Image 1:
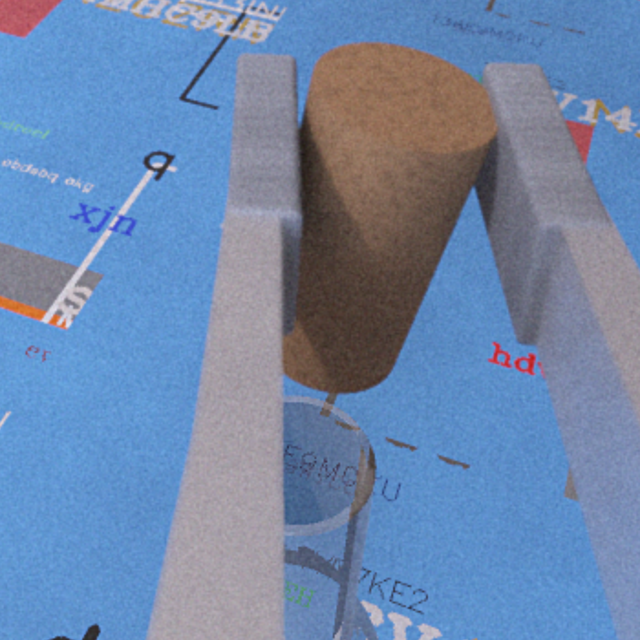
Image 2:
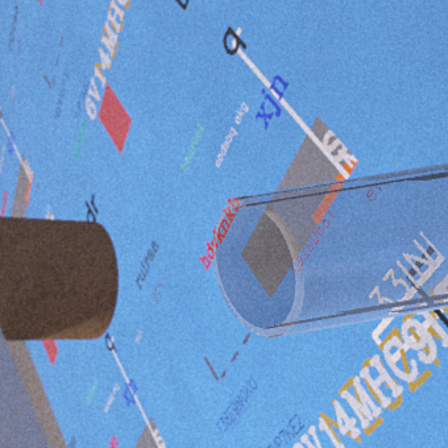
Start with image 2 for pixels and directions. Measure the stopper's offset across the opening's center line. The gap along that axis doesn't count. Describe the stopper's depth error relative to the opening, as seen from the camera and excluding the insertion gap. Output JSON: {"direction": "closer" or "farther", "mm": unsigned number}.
{"direction": "closer", "mm": 1.6}

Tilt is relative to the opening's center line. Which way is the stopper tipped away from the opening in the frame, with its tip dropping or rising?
dropping

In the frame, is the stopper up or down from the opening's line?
It's up from the line in the frame.

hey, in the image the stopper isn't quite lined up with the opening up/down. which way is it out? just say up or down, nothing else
up

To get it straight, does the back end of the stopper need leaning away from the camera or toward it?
Away from the camera

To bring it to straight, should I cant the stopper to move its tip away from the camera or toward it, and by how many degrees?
Tip toward the camera, 3°
